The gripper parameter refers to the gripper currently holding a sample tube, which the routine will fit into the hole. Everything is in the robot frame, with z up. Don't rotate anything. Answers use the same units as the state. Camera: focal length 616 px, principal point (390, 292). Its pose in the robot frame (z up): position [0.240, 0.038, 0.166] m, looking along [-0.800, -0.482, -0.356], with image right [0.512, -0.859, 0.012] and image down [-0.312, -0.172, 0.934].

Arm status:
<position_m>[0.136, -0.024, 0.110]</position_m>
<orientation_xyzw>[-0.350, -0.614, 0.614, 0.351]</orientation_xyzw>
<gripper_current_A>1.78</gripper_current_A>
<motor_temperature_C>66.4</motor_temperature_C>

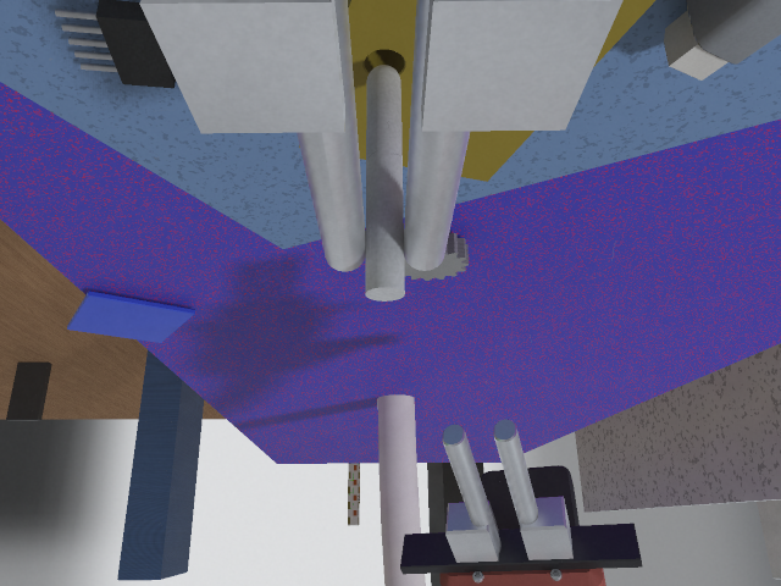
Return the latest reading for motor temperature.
66.4 C
